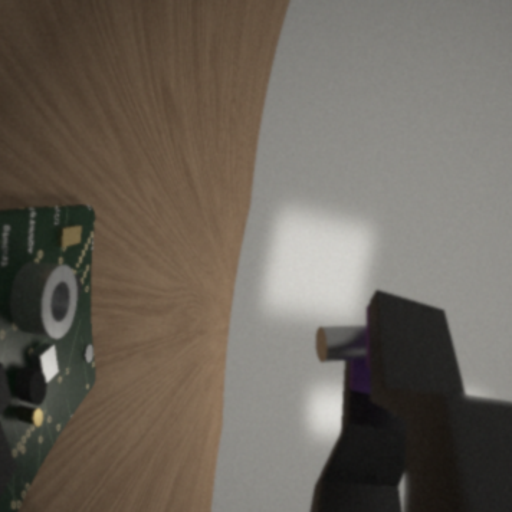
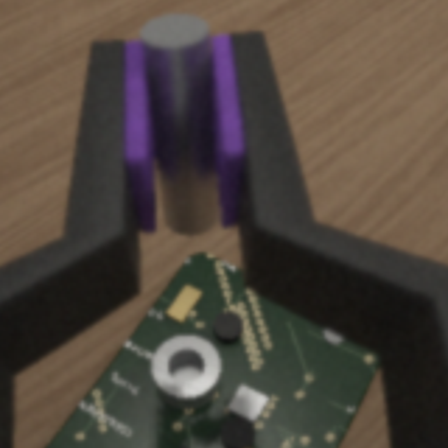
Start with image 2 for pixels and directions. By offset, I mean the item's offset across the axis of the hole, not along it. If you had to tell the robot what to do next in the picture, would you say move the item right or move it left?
I'd say move it left.
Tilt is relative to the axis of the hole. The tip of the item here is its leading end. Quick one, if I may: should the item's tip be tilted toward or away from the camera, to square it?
Away
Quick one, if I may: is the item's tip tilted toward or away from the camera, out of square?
Toward
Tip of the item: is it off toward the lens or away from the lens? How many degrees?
Toward the lens, 10°
